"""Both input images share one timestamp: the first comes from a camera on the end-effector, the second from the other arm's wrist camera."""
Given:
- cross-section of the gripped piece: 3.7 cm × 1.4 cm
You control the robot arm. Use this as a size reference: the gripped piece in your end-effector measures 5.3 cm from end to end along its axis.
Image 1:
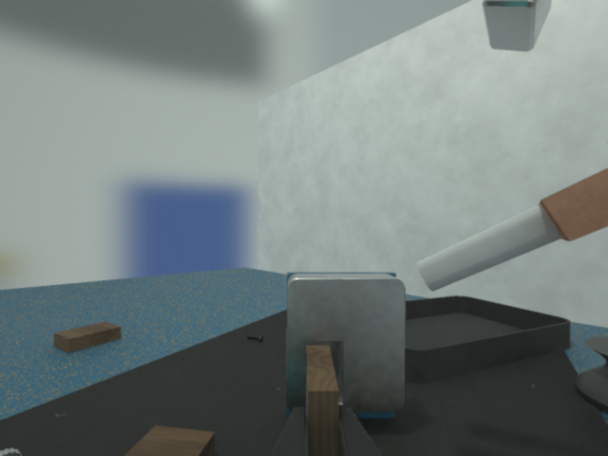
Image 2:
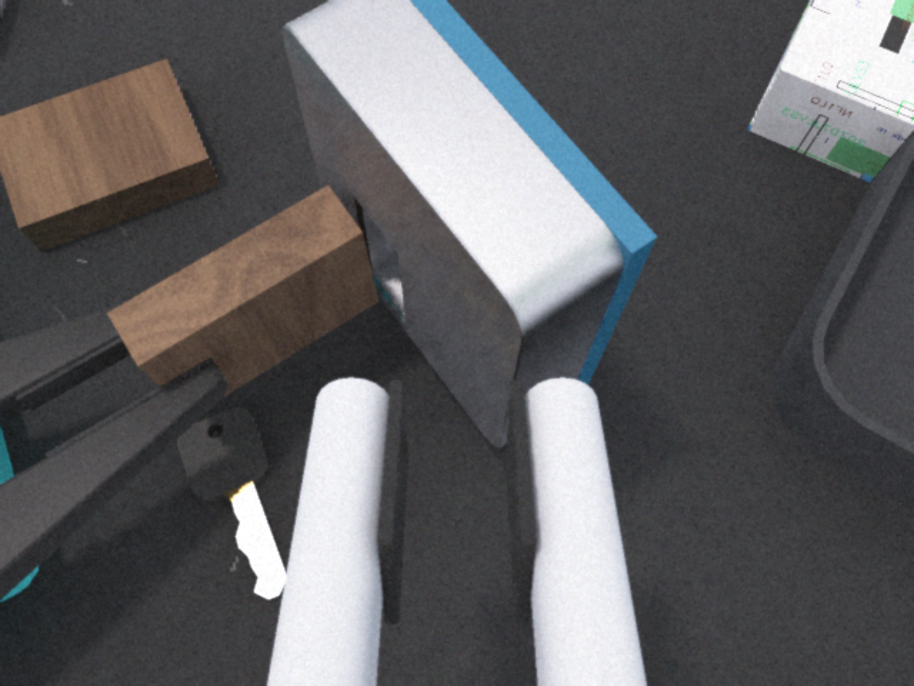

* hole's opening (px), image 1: (329, 372)
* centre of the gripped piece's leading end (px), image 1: (317, 375)
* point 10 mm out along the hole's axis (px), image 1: (331, 380)
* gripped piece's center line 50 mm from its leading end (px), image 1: (322, 426)
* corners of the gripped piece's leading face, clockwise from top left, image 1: (306, 345), (329, 345), (329, 404), (306, 405)
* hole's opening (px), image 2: (381, 265)
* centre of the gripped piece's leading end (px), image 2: (355, 247)
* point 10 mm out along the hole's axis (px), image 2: (345, 288)
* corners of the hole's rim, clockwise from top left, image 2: (356, 201), (395, 251), (403, 321), (370, 277)
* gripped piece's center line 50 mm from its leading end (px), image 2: (165, 360)
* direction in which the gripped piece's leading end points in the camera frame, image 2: [0.83, -0.53, 0.19]
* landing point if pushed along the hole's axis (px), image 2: (363, 242)
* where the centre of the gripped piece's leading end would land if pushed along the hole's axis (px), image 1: (317, 373)
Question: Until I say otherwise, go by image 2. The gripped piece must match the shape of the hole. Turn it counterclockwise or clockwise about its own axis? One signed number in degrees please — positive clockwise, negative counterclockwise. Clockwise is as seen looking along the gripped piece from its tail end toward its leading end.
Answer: 0
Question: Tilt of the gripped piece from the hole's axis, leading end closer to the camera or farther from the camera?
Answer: closer
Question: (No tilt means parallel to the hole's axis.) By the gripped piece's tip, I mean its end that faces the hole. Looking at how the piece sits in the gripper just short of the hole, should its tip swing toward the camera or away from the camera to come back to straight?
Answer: Its tip should swing 2° away from the camera.
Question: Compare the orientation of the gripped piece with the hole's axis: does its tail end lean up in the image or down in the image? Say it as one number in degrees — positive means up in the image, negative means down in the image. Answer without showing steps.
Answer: 1
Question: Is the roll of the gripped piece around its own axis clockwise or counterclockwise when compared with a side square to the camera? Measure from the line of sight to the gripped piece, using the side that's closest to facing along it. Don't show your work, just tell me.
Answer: counterclockwise
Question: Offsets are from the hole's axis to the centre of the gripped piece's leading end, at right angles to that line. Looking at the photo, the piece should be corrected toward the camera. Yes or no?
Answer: Yes
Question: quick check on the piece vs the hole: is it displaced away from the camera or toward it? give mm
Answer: away from the camera, 3.6 mm
